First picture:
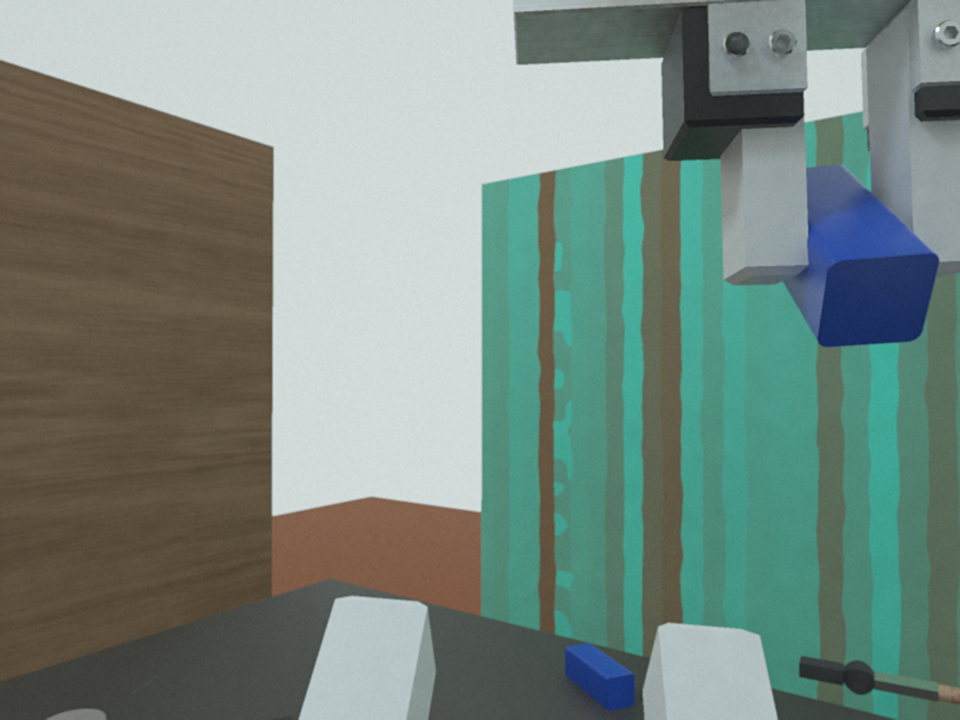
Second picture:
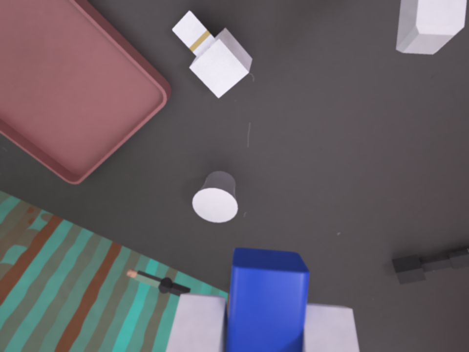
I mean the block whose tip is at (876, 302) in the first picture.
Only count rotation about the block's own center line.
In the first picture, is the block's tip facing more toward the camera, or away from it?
Toward
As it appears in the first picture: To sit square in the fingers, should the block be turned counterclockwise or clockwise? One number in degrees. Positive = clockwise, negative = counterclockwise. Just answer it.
4.7
